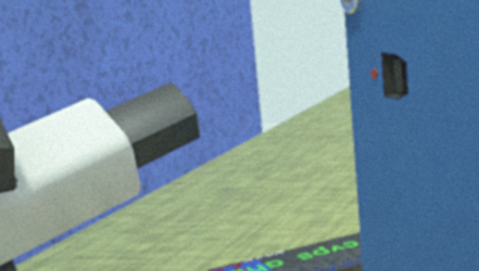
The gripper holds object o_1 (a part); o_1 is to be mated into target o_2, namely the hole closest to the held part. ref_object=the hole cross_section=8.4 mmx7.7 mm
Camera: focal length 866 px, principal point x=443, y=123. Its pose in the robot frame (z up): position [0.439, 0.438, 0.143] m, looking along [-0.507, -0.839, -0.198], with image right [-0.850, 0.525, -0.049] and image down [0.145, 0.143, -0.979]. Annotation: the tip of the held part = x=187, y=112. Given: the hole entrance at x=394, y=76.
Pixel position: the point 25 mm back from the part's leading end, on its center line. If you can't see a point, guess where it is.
x=32, y=185

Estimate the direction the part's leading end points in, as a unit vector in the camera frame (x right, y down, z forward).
[0.73, -0.43, 0.53]

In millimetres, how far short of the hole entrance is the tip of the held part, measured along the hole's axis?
43.6 mm

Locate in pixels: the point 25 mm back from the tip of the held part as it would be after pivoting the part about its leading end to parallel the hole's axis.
x=18, y=139

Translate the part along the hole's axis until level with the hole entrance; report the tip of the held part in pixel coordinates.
x=405, y=76

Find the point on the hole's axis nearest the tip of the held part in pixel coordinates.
x=178, y=111

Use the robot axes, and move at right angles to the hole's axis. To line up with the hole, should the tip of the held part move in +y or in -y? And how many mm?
-y, 3.5 mm

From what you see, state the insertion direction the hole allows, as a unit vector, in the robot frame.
[-0.99, -0.14, 0.00]

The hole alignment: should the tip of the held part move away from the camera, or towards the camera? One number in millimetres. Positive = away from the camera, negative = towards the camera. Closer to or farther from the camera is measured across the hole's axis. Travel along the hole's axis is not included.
3.5

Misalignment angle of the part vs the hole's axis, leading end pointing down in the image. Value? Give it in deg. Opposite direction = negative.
-16

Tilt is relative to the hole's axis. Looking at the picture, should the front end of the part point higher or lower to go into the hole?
lower

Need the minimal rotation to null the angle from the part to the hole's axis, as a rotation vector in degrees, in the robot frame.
[2, -16, 0]

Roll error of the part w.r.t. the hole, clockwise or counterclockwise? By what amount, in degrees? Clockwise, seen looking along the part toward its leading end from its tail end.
Clockwise, 30 degrees

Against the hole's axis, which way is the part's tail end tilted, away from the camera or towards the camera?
Away

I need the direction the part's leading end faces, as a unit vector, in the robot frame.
[-0.95, -0.13, 0.28]

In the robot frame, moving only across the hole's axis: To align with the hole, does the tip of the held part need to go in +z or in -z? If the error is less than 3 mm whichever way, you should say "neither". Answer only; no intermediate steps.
neither
